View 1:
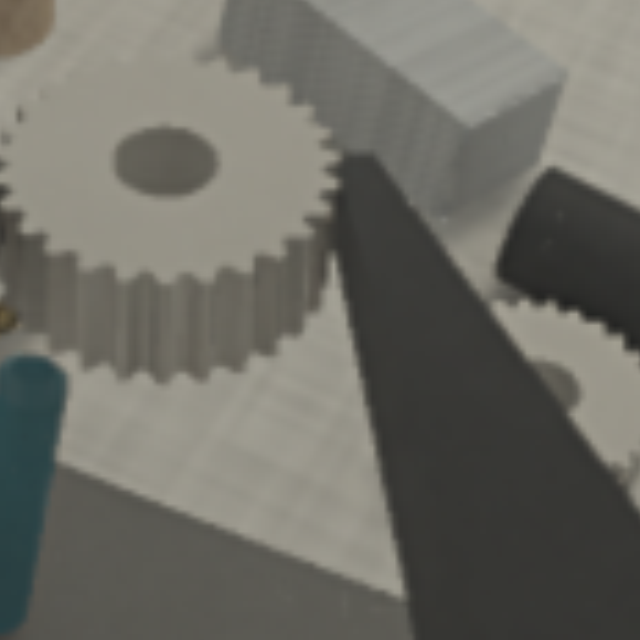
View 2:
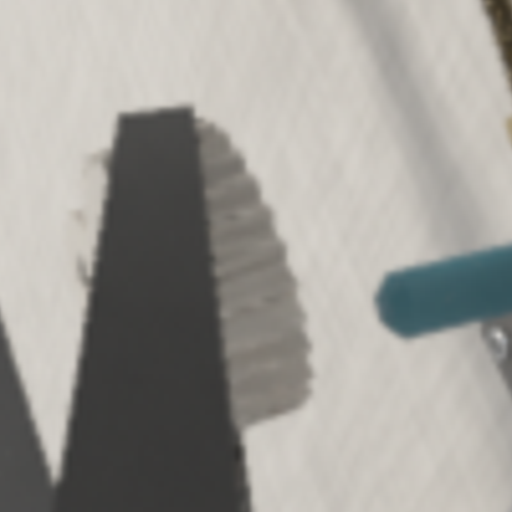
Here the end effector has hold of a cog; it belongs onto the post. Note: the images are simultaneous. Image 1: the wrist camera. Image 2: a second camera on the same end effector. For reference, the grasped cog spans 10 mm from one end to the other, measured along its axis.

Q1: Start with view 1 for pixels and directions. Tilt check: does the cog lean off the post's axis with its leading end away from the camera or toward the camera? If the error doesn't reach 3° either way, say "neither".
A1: neither

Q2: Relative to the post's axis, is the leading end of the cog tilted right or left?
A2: right
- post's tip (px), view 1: (33, 368)
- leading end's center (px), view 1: (162, 261)
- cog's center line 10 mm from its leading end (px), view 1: (165, 166)
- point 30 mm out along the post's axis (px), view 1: (80, 86)
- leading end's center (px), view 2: (247, 262)
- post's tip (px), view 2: (383, 309)
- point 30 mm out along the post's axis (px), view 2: (69, 384)
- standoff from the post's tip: 13.6 mm
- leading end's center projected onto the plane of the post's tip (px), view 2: (388, 230)
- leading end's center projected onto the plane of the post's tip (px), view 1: (137, 380)
